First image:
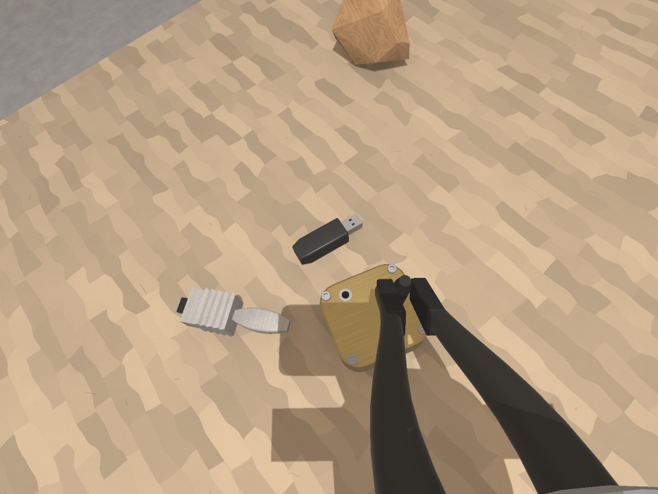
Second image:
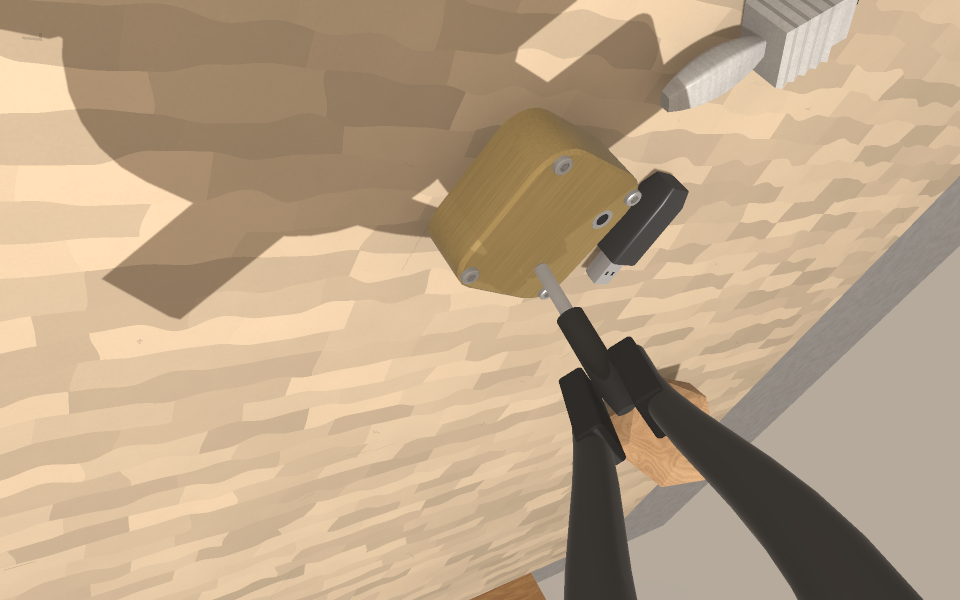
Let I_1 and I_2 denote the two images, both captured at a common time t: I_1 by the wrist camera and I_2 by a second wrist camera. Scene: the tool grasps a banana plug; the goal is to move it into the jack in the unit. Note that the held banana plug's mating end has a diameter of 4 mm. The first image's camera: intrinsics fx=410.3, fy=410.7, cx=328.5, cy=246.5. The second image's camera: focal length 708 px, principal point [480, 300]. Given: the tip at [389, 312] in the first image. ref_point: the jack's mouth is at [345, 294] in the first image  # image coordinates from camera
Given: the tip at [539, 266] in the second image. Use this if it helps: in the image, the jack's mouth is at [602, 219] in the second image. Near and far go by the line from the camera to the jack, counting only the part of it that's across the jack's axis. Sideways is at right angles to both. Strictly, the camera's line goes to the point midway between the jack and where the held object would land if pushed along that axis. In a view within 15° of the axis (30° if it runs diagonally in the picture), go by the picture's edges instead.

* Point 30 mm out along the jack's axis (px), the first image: [342, 275]
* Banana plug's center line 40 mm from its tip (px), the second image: [610, 383]
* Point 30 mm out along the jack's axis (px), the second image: [663, 290]
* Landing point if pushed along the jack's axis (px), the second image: [526, 248]
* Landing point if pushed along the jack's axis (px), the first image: [389, 316]

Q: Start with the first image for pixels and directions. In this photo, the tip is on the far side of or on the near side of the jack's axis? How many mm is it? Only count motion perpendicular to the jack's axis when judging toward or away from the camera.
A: Near side, 12.2 mm

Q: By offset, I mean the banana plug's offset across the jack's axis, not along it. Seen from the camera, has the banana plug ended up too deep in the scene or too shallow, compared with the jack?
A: Too shallow

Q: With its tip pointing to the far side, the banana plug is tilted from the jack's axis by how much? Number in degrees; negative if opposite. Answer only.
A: 0

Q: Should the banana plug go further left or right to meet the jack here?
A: left

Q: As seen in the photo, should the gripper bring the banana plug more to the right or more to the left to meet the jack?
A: It should bring it more to the left.
